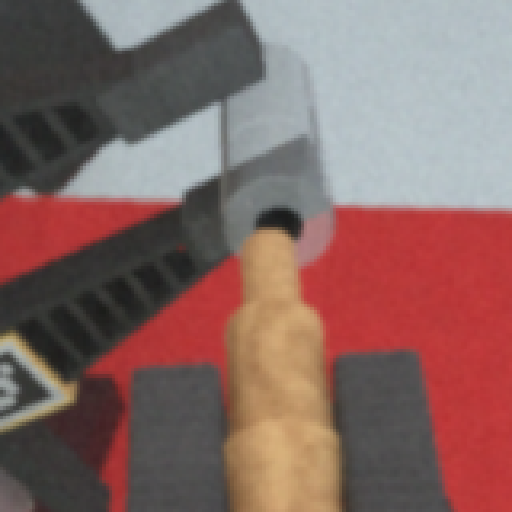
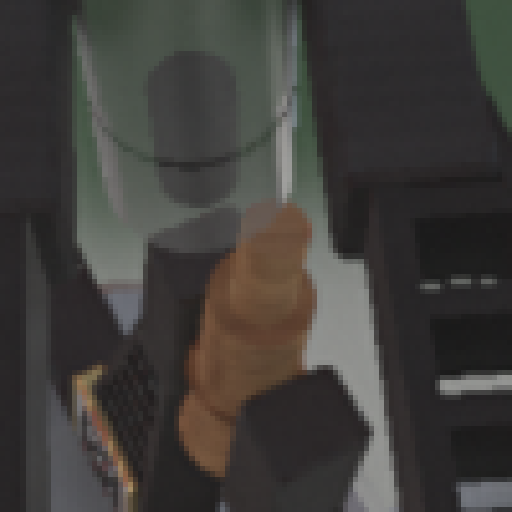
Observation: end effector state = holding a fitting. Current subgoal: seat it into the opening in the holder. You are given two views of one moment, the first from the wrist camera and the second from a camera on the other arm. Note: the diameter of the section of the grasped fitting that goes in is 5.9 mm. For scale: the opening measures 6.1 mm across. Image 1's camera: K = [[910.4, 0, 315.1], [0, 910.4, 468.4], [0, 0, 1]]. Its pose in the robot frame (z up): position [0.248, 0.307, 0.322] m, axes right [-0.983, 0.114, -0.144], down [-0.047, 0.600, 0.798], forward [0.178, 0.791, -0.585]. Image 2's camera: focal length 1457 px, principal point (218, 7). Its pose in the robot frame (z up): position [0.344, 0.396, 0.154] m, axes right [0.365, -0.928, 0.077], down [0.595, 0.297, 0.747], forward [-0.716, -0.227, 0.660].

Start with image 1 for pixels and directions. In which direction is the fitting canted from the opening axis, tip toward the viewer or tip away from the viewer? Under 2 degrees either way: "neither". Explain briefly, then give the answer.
If it were straight, the fitting would be seen about 37° from end-on
It's seen about 43° from end-on
Its back end leans 43 - 37 = 6° away from the viewer, so its tip points toward the viewer
So: toward
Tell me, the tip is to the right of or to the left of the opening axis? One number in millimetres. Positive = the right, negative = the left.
-1.4
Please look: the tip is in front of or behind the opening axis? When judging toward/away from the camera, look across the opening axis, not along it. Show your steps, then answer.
Image 1: tip at (268, 249), opening at (278, 227)
Image 2: tip at (276, 228), opening at (198, 171)
Let g be the gap along the axis, d the offset away from image 1's camera, and s the offset to the right in image 1
s ≈ -1.4 mm
In image 1 it looks 2.2 mm out along the axis: 0.58 g + 0.82 d + 0.01 s = 2.2
In image 2 it looks 6.0 mm across the axis (right is positive): -0.93 d - 0.38 s = 6.0
Solving: g = 12.1 mm, d = -5.9 mm
So: in front
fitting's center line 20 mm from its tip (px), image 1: (278, 395)
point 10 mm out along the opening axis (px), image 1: (283, 279)
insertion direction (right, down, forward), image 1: [-0.08, -0.77, 0.64]
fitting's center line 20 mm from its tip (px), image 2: (253, 336)
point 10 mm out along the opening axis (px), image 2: (202, 232)
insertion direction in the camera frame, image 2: [-0.03, -0.58, -0.81]
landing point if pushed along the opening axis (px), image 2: (278, 154)
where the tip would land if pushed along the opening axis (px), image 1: (263, 185)
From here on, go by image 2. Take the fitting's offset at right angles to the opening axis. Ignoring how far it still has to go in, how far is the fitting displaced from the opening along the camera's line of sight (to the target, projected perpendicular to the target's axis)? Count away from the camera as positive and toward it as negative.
+1.3 mm
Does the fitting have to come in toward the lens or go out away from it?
in
